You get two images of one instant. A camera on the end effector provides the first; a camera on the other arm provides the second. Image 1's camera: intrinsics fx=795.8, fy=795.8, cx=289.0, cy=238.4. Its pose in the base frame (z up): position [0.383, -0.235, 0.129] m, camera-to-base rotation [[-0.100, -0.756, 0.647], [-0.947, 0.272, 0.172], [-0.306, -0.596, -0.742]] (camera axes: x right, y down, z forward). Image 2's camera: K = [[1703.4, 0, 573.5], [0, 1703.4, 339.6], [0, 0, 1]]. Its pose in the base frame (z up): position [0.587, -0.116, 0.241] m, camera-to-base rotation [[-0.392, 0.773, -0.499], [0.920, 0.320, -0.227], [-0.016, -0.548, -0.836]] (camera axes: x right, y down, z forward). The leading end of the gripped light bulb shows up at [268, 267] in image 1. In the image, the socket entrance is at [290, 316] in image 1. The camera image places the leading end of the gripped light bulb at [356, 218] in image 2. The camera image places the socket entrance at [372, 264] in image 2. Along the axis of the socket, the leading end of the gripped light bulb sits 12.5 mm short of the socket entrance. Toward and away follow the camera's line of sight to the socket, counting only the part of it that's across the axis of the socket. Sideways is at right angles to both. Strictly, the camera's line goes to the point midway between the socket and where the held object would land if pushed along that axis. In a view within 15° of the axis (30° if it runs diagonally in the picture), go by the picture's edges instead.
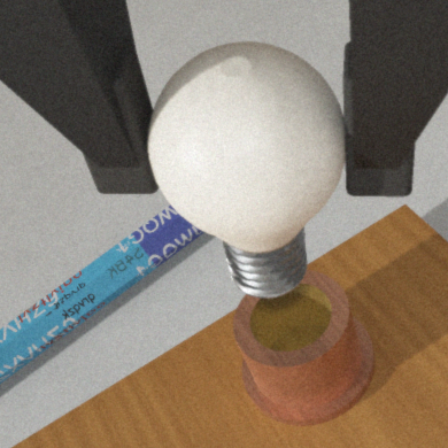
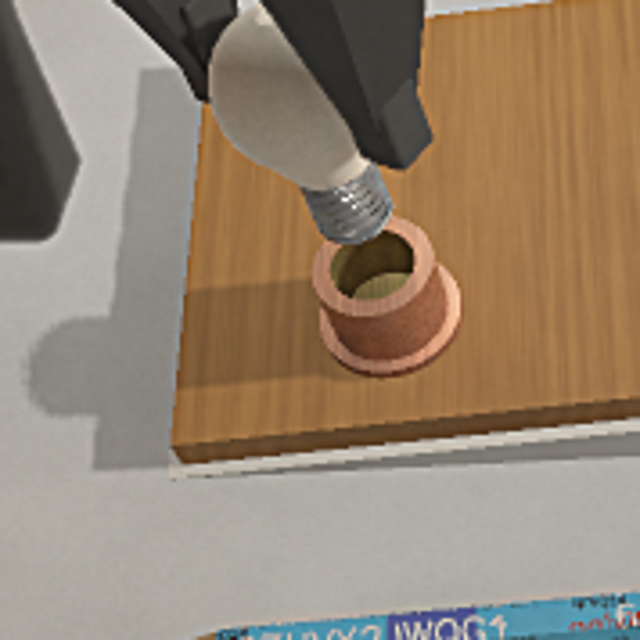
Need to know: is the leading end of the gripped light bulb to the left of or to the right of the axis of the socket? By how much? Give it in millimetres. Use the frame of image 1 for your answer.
0 mm

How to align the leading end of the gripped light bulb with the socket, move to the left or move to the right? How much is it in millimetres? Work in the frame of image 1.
0 mm

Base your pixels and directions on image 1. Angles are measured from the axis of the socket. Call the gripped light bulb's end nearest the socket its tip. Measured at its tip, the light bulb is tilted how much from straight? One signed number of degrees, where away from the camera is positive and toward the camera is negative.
+7°

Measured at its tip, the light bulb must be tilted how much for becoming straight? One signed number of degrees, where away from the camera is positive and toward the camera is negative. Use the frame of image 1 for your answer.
-7°

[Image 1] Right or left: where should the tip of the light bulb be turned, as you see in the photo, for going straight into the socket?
right

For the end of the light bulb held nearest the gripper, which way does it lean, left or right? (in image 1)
right

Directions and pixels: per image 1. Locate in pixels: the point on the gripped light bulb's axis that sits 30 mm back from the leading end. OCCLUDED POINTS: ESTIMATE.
[245, 123]

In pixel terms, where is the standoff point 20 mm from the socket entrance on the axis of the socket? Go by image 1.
[260, 234]

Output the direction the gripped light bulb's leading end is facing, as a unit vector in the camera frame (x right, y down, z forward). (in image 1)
[0.08, 0.61, 0.79]

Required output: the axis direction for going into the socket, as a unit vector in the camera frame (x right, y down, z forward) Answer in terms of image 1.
[0.22, 0.65, 0.72]

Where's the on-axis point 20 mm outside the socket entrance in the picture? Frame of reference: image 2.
[342, 186]

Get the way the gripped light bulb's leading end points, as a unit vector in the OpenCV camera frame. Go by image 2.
[0.21, 0.64, 0.74]

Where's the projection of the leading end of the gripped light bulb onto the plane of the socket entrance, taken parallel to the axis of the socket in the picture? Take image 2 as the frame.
[374, 266]

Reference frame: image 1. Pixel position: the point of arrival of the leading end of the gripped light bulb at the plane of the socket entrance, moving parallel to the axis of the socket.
[287, 316]

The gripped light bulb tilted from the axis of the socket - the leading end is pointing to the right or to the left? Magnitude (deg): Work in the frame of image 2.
Right, 2°

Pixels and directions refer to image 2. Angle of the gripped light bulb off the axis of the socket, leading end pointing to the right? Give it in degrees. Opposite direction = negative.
2

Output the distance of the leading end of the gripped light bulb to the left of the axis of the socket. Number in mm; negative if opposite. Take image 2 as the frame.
0
